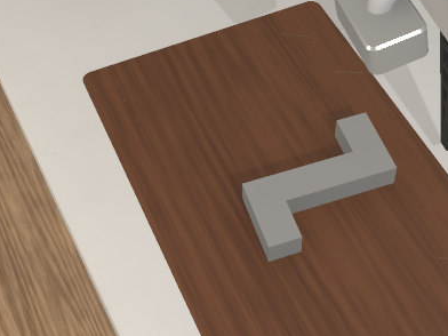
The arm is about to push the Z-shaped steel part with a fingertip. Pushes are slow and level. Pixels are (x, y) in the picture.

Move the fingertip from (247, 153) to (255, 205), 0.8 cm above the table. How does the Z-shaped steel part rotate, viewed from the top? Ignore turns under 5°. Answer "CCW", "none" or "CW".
CCW
